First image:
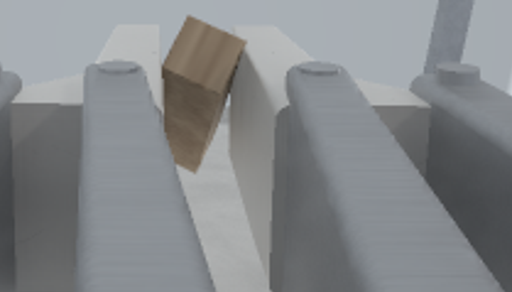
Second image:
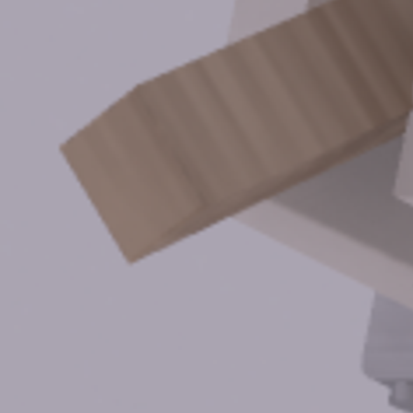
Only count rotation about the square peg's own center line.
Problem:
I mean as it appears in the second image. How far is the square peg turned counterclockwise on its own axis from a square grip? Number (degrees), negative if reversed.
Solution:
26
